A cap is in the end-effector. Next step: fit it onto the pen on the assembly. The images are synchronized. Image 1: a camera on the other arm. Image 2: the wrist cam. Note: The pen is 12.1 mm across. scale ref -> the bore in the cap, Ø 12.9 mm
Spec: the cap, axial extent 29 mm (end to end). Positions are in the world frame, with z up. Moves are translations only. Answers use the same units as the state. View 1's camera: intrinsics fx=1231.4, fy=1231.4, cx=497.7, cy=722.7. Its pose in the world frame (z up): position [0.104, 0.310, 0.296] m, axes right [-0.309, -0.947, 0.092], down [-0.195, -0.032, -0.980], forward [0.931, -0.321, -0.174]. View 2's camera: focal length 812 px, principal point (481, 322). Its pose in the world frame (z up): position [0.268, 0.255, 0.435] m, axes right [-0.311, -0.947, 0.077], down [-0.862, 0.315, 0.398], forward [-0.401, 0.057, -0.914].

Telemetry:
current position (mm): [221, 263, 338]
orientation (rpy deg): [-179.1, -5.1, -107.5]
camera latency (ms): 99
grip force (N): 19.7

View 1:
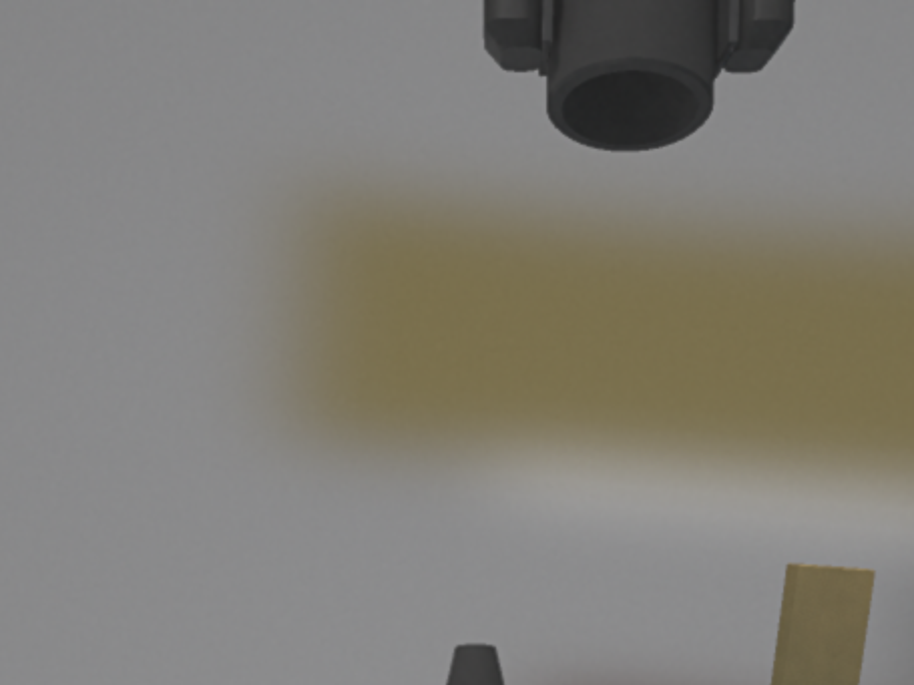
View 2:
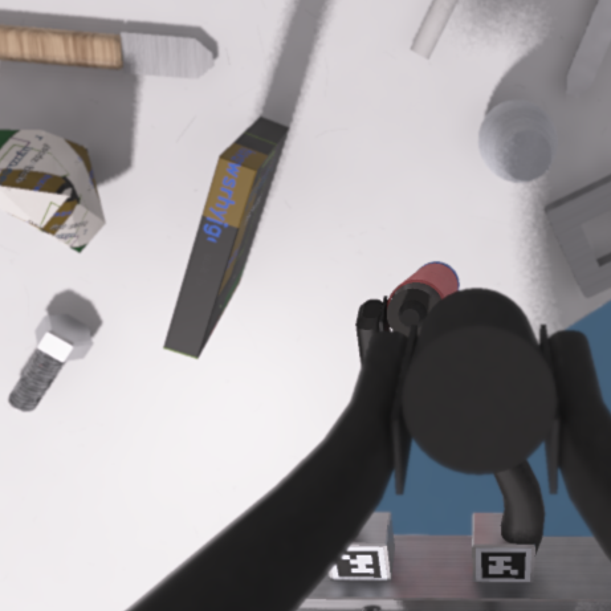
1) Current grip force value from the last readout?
19.7 N
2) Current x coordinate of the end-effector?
221 mm
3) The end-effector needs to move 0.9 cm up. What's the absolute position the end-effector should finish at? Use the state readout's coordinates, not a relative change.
[221, 263, 347]
